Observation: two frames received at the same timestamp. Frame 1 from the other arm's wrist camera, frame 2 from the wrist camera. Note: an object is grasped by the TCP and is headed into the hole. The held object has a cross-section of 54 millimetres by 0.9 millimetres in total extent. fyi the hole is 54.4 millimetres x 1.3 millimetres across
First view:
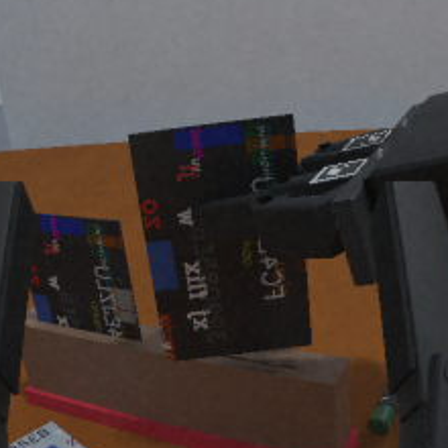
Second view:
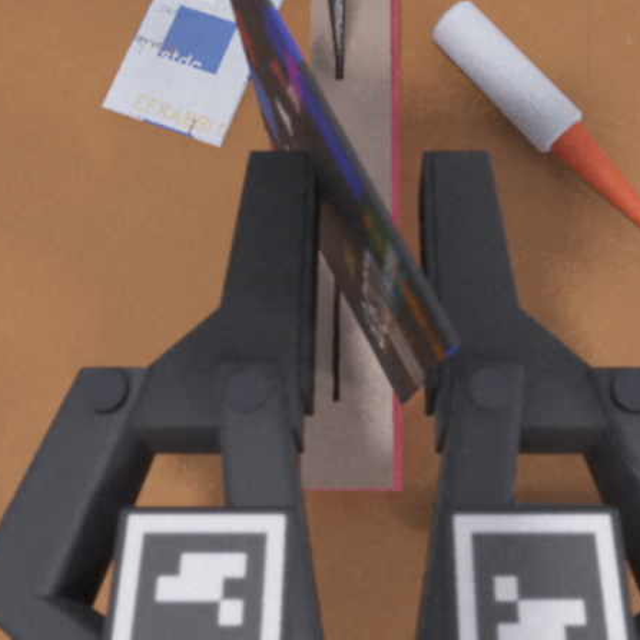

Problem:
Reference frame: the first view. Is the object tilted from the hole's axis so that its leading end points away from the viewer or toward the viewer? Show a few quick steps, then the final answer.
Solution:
If it were straight, the object would be seen about 57° from end-on
It's seen about 59° from end-on
Its top leans 59 - 57 = 2° away from the viewer, so its leading end points toward the viewer
Final answer: Toward

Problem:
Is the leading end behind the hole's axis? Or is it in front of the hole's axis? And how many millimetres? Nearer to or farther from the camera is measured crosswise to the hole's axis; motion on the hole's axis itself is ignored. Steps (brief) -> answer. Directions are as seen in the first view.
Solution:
The first view: leading end at (239, 353), hole at (229, 356)
The second view: leading end at (337, 278), hole at (337, 259)
Let g be the gap along the axis, d the offset away from the first view's camera, and s the offset to the right in the first view
s ≈ 3.8 mm
In the first view it looks 0.5 mm out along the axis: 0.83 g + 0.55 d = 0.5
In the second view it looks -0.9 mm across the axis (right is positive): 0.97 d + 0.25 s = -0.9
Solving: g = 1.9 mm, d = -1.9 mm
Final answer: In front, 1.9 mm

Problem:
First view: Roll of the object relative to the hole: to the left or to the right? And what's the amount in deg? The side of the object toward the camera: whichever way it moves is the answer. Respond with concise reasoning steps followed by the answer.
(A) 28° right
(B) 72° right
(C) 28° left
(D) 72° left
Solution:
Across its leading end, its midline runs from (170, 361) to (308, 345)
Matched to the hole, that would run from (179, 344) to (304, 363)
So it's rolled about 28° to the right
Final answer: A

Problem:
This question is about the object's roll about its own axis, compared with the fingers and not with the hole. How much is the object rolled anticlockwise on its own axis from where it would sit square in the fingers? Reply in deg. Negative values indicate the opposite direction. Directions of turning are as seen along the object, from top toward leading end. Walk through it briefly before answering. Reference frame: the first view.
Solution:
Across its leading end, its midline runs from (170, 361) to (308, 345)
Square in the fingers, that would run from (178, 344) to (304, 363)
So it's rolled about 28° anticlockwise
Final answer: 28

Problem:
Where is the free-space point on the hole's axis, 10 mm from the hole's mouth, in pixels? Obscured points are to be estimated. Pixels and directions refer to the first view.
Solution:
(226, 333)

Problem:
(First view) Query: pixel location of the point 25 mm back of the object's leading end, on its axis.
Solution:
(231, 293)

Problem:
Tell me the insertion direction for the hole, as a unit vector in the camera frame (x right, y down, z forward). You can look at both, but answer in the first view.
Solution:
[0.12, 0.91, 0.39]

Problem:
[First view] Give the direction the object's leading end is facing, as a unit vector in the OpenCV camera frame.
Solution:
[0.13, 0.93, 0.35]

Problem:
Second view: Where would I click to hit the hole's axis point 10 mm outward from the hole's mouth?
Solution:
(334, 248)

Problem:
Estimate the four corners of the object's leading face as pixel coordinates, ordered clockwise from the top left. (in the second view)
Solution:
(277, 168), (281, 166), (402, 397), (397, 399)

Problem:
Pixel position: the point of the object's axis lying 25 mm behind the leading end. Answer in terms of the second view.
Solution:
(334, 247)

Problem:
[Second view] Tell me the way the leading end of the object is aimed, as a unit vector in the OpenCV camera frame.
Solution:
[-0.02, 0.28, 0.96]

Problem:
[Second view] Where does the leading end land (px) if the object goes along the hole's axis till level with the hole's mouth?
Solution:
(337, 280)

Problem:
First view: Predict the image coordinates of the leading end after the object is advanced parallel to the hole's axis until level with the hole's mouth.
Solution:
(239, 357)
